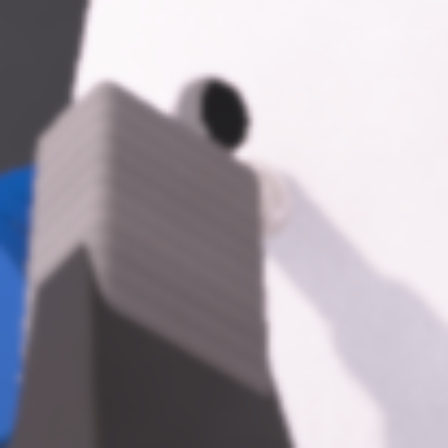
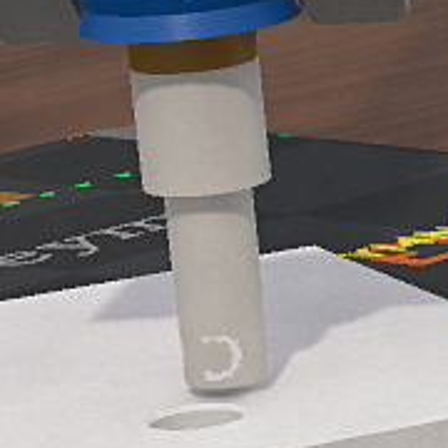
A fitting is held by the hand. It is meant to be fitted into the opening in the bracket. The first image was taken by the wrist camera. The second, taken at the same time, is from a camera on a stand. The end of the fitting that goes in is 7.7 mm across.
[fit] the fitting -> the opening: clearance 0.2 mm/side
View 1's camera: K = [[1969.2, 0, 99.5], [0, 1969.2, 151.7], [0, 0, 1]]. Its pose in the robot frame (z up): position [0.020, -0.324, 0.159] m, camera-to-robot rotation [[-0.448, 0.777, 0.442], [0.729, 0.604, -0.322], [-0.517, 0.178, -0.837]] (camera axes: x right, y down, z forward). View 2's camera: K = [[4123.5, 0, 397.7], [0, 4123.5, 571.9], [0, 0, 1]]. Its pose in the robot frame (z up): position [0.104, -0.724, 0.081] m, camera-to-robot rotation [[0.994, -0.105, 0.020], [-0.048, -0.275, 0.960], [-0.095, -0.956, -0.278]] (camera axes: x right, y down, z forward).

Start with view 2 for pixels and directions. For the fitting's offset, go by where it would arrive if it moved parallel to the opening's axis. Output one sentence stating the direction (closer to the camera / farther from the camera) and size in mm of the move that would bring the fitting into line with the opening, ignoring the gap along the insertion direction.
Move it 8.3 mm closer to the camera.

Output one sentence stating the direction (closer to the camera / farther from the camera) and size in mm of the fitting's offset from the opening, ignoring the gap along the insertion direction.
The fitting is 8.3 mm farther from the camera.

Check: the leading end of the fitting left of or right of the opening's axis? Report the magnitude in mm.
3.1 mm right
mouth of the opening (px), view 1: [210, 119]
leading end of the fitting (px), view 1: [257, 199]
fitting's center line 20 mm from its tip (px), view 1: [150, 244]
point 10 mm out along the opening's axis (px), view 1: [159, 137]
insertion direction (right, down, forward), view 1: [0.52, -0.18, 0.84]
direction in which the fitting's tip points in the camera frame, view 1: [0.52, -0.17, 0.83]
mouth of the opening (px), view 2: [196, 416]
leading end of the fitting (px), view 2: [228, 378]
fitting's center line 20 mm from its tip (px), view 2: [203, 154]
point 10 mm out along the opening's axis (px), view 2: [183, 302]
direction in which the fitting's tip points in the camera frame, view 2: [0.09, 0.95, 0.29]
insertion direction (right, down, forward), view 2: [0.10, 0.96, 0.28]
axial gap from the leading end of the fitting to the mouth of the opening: 1.0 mm
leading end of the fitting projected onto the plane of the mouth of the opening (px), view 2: [229, 390]
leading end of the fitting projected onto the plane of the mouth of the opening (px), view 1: [262, 196]
